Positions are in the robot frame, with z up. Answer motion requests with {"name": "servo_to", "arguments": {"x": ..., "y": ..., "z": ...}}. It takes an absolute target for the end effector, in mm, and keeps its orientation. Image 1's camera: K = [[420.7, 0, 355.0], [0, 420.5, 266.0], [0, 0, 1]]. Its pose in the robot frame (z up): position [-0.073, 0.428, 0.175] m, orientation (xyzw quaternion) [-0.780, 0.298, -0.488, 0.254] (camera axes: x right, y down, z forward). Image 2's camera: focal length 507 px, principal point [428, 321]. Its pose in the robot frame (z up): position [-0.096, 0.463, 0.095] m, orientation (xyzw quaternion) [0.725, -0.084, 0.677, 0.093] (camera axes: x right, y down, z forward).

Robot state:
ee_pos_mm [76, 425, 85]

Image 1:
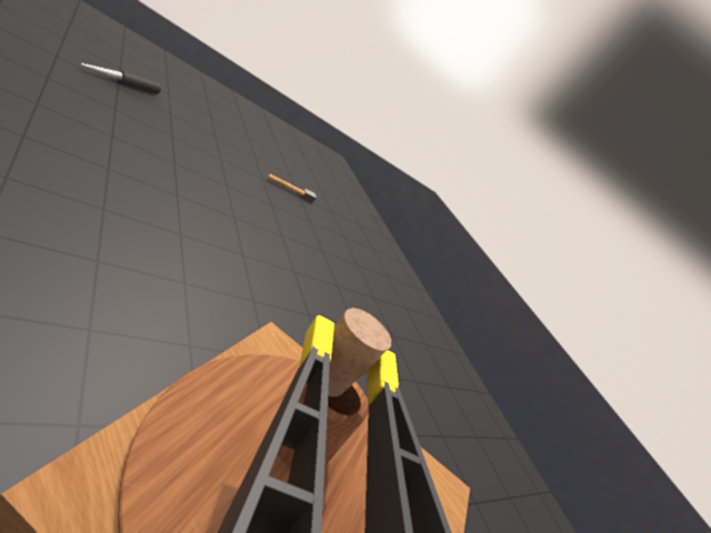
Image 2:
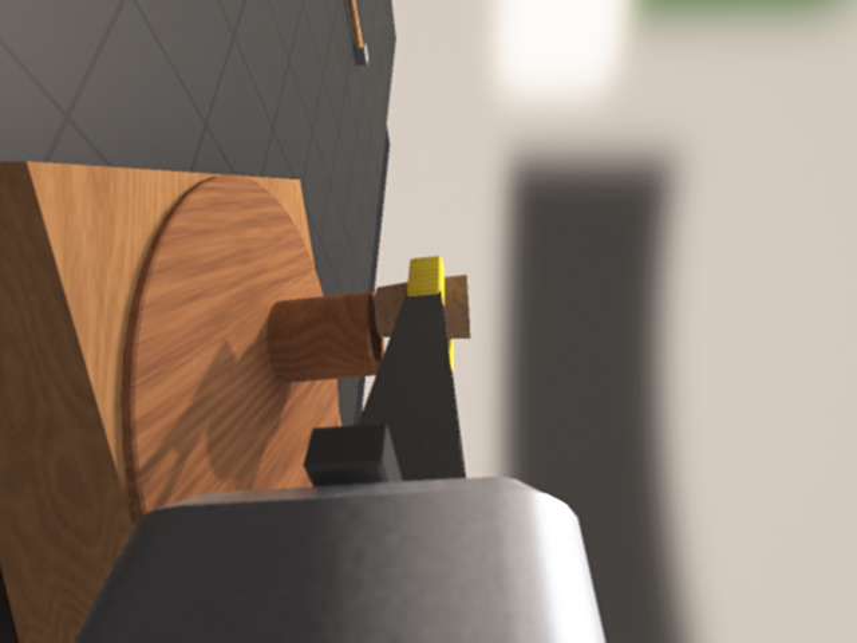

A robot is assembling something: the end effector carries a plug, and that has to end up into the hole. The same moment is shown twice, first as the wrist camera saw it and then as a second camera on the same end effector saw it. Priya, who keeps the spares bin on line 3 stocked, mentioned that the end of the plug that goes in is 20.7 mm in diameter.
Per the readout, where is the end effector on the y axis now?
425 mm

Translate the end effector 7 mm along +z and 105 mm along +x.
{"name": "servo_to", "arguments": {"x": 181, "y": 425, "z": 92}}
